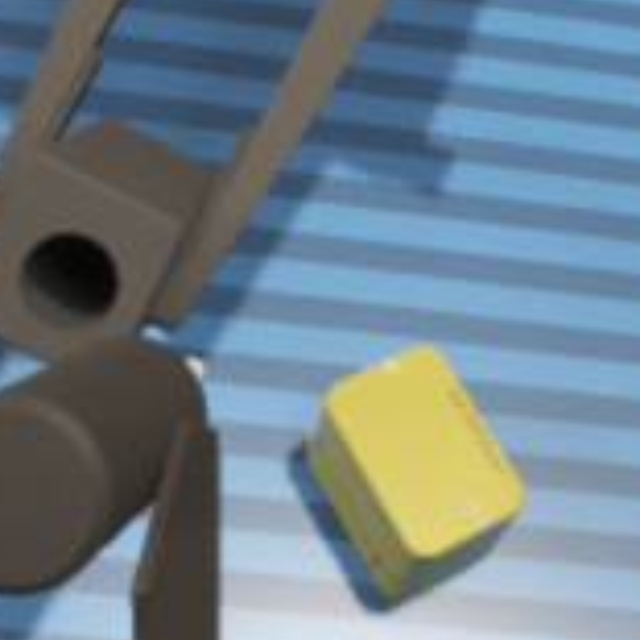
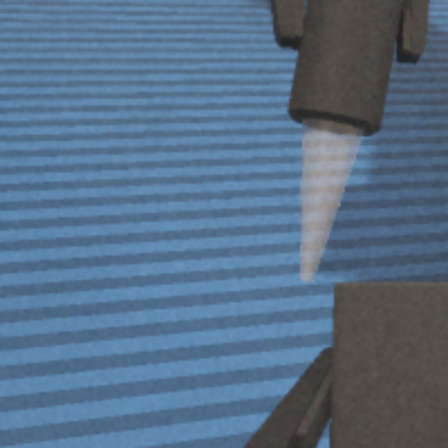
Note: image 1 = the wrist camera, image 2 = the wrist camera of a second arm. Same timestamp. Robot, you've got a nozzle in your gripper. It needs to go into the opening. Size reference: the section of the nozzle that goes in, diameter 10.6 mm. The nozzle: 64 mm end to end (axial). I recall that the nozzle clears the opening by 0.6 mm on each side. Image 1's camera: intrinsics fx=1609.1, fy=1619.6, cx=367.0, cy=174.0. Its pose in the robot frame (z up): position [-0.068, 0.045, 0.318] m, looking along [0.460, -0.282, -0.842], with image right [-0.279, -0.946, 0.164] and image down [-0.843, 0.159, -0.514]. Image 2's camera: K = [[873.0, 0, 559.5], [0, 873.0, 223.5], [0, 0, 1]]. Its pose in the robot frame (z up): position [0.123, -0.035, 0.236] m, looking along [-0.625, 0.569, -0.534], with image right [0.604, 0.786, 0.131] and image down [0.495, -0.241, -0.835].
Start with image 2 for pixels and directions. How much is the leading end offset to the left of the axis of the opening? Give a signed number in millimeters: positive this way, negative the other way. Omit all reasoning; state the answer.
17.0
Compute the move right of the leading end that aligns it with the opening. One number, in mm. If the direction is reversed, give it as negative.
17.0
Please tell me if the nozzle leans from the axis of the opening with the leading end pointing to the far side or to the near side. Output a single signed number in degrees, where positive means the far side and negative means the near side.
3.0
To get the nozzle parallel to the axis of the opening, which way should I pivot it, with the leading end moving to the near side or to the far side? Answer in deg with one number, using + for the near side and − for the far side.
3.0
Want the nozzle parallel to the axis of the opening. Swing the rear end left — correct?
Yes
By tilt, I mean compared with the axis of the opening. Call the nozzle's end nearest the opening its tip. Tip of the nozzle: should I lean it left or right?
Right.
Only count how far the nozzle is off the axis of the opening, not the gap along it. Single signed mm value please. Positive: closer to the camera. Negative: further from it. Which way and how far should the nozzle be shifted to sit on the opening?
6.4
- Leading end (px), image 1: [195, 369]
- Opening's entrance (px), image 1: [69, 282]
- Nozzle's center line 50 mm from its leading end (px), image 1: [63, 460]
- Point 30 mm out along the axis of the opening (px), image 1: [13, 339]
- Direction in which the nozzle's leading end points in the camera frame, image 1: [0.13, -0.04, 0.99]
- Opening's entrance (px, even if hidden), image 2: [407, 284]
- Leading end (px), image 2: [306, 281]
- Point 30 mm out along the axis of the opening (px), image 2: [410, 113]
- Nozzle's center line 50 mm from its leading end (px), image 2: [355, 4]
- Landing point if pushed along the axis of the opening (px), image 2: [306, 285]
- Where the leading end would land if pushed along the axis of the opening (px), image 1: [195, 367]
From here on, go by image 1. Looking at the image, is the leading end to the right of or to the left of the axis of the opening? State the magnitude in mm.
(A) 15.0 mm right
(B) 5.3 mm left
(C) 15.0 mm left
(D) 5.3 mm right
A
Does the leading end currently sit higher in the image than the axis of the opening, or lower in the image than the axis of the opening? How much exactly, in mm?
Lower, 10.3 mm
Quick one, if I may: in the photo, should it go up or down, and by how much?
Up, 10.3 mm
